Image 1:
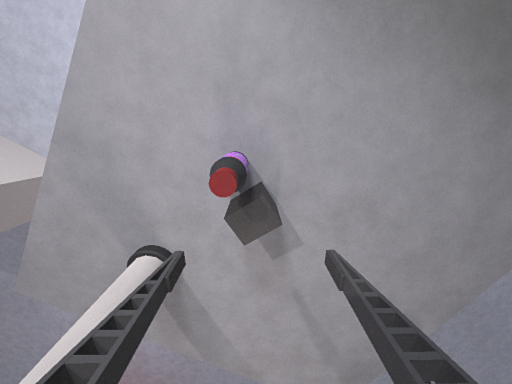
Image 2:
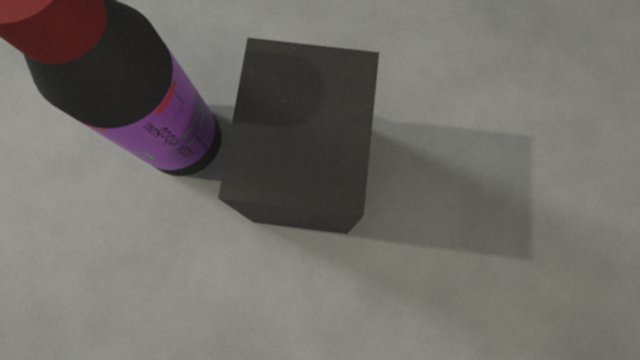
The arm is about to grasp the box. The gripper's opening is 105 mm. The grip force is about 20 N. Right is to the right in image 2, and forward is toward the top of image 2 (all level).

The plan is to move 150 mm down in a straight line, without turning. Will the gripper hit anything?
No.
